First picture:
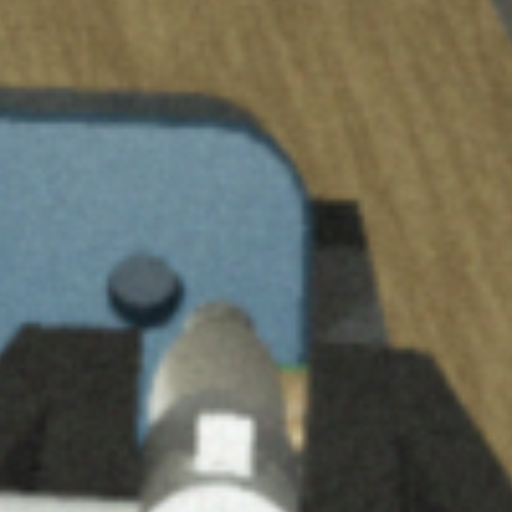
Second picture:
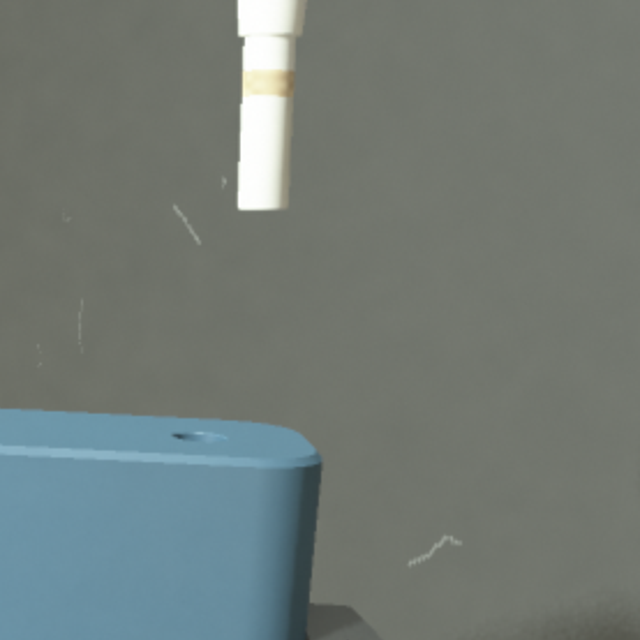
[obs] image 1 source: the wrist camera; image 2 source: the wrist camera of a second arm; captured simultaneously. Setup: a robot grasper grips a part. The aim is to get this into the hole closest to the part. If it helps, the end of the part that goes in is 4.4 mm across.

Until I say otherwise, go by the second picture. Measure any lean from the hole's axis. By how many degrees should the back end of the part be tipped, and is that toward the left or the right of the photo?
2°, toward the right.
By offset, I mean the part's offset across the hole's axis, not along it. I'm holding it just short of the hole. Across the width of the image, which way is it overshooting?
To the right.
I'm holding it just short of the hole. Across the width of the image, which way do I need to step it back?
To the left.
